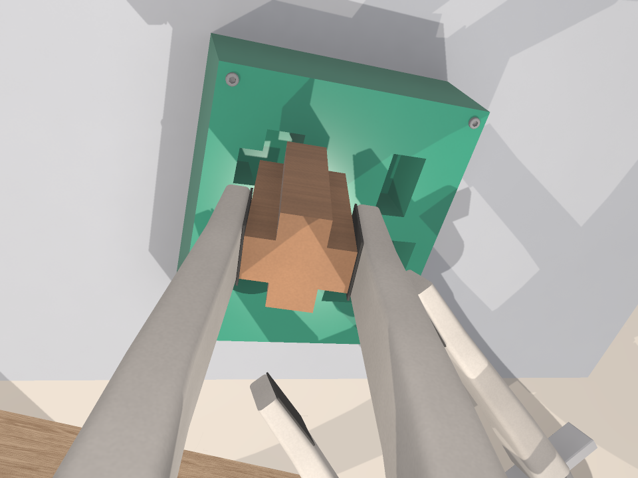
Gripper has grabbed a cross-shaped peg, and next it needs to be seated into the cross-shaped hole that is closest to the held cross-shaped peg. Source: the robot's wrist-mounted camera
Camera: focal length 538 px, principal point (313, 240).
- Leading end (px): (299, 184)
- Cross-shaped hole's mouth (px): (277, 171)
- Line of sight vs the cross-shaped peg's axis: 24°
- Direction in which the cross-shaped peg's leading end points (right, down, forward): [-0.01, -0.50, 0.87]
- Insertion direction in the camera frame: [-0.22, -0.54, 0.81]
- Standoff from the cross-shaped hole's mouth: 10.9 mm
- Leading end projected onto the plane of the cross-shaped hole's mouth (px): (294, 171)
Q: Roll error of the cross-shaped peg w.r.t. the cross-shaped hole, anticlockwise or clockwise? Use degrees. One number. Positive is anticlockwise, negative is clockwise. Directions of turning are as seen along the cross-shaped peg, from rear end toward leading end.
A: 4
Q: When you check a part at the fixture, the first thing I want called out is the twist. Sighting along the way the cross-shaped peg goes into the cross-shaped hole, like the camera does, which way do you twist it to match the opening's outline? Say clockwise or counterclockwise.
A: clockwise
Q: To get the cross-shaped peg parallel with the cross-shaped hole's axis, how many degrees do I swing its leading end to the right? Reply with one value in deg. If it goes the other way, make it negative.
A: -10
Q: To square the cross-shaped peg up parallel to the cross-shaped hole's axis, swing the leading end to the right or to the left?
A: Left
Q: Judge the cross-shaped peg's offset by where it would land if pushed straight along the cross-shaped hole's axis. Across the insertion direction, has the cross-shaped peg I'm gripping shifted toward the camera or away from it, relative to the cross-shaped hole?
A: It has shifted away from the camera.
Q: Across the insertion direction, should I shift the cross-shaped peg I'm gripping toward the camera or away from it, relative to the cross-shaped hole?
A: I should shift it toward the camera.
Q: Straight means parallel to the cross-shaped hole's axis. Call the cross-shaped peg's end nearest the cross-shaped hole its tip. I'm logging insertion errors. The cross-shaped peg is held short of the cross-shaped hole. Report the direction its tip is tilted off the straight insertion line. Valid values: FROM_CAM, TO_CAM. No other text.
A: FROM_CAM
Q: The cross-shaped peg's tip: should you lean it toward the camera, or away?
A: toward
